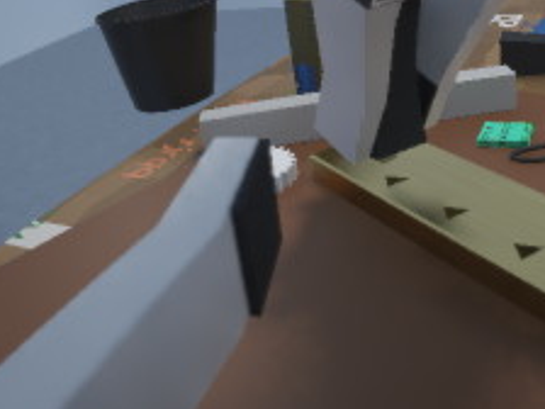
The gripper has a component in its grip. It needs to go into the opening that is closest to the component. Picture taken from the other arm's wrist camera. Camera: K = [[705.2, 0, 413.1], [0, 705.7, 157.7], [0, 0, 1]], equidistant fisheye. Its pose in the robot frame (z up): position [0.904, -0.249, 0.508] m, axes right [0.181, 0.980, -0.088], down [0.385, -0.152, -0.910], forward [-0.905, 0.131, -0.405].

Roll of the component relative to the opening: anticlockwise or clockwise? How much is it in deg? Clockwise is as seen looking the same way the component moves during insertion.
Hard to tell from this view: somewhere between 23° clockwise and 23° anticlockwise. A closer look or another angle would help.
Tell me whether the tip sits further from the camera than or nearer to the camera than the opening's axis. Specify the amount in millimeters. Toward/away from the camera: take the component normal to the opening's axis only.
further, 1.2 mm
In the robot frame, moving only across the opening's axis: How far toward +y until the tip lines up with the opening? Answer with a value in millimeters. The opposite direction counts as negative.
3.1
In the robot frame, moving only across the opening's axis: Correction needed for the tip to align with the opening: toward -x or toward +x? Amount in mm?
+x, 1.6 mm
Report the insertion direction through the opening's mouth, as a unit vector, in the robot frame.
[0.00, 0.00, -1.00]
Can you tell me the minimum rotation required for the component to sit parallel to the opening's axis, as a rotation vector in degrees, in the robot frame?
[3, 0, 0]
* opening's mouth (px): x=394, y=180
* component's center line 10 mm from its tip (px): x=381, y=135
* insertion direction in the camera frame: [0.09, 0.91, 0.40]
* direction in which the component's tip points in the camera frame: [0.04, 0.91, 0.40]
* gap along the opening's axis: 8.4 mm
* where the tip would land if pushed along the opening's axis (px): x=385, y=180
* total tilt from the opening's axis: 3°
